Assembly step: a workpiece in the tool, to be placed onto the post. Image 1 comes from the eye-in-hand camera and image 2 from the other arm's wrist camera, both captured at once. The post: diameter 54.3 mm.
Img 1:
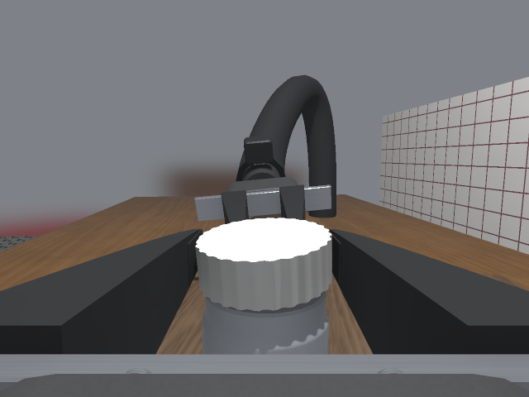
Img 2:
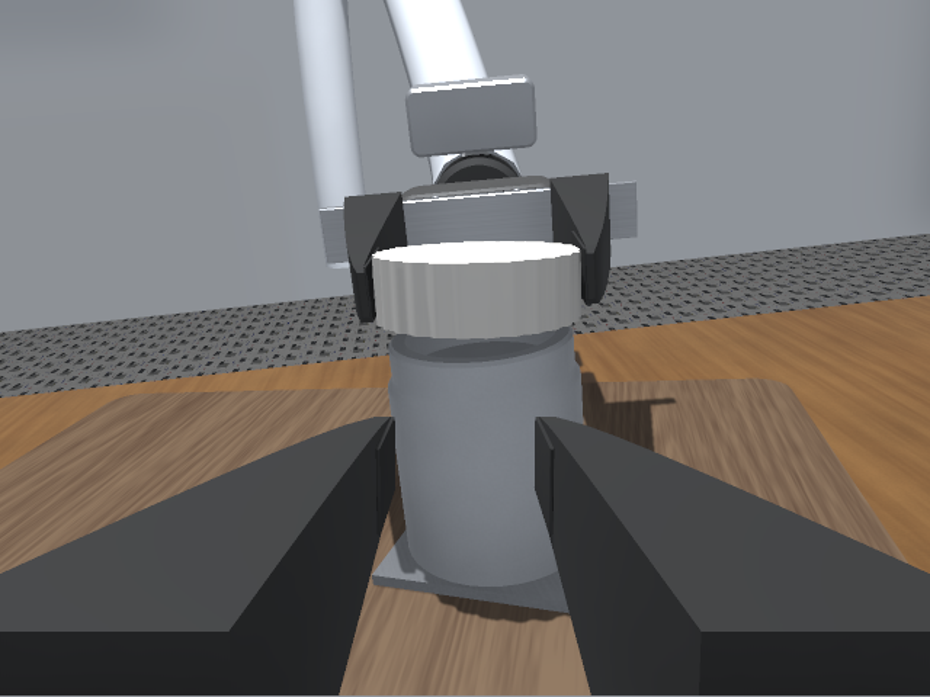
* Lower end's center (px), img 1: [265, 275]
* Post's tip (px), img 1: [265, 286]
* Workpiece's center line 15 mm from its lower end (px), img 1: [263, 244]
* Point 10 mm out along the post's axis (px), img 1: [265, 265]
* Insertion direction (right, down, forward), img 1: [0.00, 0.99, 0.12]
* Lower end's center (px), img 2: [478, 316]
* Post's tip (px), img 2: [479, 333]
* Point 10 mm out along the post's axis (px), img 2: [476, 300]
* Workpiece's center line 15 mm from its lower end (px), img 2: [476, 265]
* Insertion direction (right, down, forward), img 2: [0.09, 0.95, 0.30]
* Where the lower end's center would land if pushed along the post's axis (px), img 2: [479, 333]
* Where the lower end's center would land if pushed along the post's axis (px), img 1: [265, 286]
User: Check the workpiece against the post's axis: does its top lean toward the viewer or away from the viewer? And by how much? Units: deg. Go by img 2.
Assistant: Away, 4°
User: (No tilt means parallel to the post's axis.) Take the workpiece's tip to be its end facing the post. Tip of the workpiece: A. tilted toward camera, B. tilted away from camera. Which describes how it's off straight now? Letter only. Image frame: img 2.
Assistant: A
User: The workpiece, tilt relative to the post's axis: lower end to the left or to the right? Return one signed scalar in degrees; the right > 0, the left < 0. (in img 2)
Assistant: -3
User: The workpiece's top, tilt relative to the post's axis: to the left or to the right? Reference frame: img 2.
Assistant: Right
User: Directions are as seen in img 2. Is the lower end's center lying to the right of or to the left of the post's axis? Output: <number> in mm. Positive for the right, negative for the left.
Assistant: -0.1
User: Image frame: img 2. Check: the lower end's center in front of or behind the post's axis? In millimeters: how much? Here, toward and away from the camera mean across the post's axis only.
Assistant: 0.0 mm
